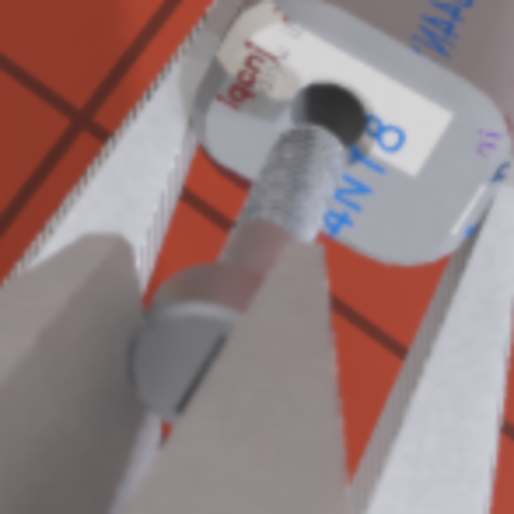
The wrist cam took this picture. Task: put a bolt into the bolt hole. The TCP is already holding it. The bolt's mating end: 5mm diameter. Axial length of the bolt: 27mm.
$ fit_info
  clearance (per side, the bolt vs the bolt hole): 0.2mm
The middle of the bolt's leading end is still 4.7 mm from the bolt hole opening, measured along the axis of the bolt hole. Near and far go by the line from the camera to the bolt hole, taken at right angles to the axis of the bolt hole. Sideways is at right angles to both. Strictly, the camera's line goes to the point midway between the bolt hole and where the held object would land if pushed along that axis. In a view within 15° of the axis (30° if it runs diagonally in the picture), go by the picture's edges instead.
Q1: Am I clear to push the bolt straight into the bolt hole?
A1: Yes. It's lined up and straight, so slide it straight in.
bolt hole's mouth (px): (325, 122)
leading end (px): (310, 155)
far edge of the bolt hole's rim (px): (311, 152)
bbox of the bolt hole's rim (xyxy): [286, 87, 363, 156]
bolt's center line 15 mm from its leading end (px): (257, 270)
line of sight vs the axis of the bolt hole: 31°
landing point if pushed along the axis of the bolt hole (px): (325, 122)
